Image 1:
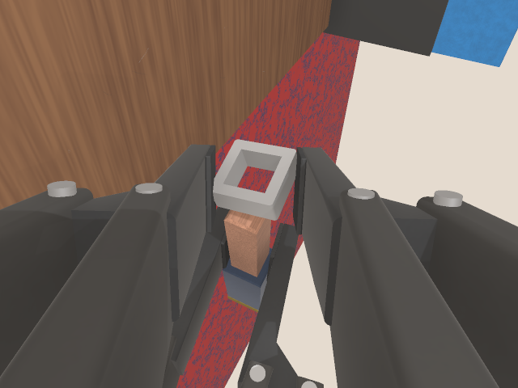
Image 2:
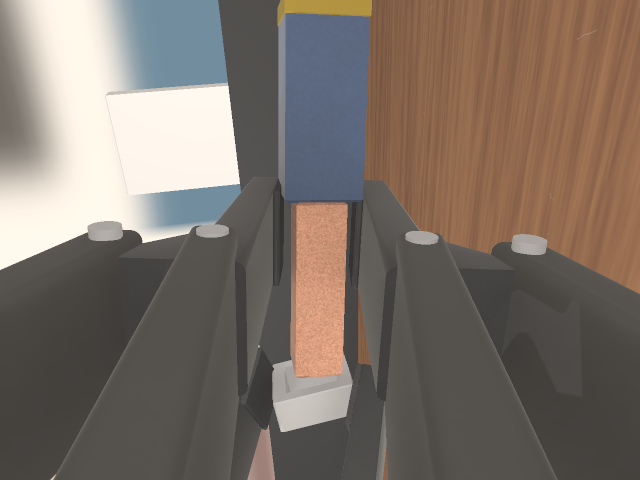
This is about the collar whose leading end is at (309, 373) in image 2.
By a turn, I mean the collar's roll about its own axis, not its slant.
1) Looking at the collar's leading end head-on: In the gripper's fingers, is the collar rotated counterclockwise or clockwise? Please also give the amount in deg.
counterclockwise, 22°

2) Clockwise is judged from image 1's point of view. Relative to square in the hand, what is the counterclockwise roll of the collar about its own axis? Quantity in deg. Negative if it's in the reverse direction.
-22

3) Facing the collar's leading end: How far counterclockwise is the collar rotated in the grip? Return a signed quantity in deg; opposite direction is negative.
22
